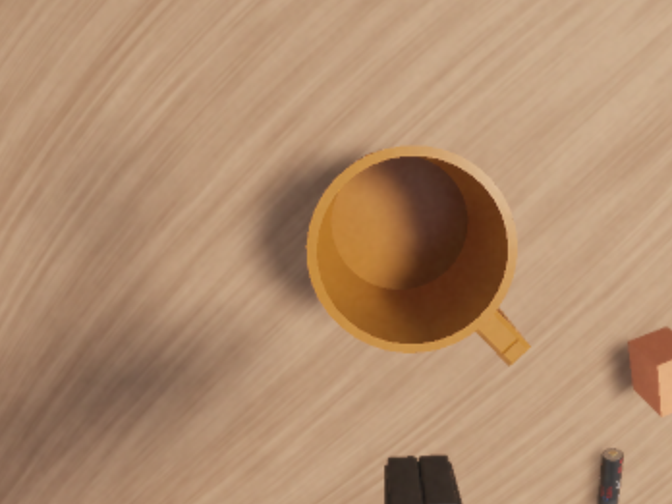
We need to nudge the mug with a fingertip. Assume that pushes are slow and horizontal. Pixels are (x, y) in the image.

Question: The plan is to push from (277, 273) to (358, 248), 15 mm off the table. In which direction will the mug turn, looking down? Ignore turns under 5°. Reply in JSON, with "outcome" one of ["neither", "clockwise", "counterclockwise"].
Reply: {"outcome": "neither"}
